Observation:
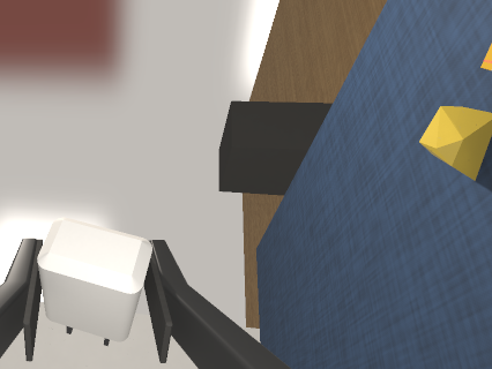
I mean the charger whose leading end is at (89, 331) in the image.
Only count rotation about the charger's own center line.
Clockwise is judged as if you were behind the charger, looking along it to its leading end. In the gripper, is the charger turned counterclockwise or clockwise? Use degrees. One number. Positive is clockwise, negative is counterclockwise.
18

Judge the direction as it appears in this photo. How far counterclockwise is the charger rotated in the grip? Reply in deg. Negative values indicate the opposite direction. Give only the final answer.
-18

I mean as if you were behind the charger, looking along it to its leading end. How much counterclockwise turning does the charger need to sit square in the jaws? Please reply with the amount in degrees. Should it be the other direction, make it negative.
18

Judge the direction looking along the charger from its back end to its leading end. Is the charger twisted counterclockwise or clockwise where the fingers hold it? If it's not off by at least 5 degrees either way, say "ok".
Clockwise
